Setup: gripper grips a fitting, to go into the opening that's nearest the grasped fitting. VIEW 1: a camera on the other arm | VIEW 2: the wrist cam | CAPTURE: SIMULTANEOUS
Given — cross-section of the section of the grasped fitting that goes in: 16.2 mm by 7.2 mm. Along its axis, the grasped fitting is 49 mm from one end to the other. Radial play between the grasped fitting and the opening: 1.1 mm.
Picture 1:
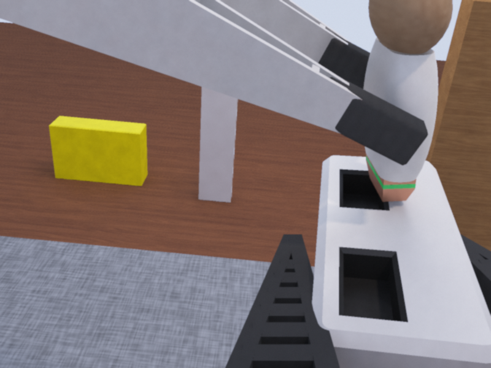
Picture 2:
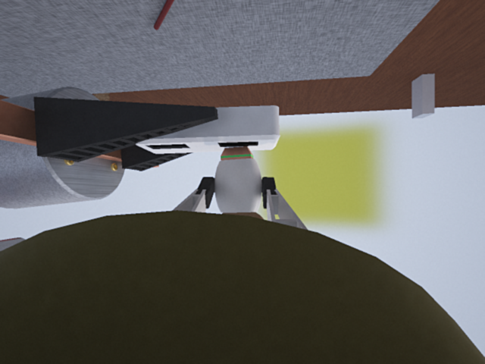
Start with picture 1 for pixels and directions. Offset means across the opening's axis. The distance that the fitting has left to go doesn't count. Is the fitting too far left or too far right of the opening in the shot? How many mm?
Right, 5.7 mm
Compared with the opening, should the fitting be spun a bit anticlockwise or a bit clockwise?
clockwise
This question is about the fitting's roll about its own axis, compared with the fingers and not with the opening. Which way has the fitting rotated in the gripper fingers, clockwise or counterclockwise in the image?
Counterclockwise
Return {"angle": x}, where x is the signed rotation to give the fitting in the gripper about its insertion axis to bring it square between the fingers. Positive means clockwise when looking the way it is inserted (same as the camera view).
{"angle": 11}
